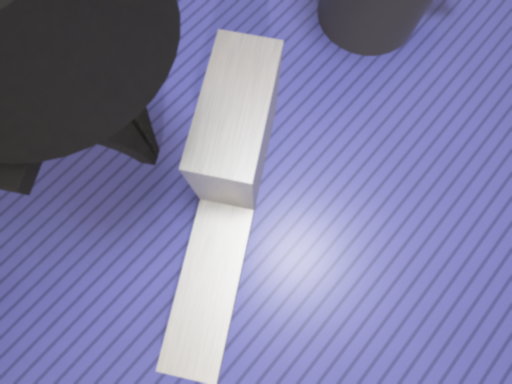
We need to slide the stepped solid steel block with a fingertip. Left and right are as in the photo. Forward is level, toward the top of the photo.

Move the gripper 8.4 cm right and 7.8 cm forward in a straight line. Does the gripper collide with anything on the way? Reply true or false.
true
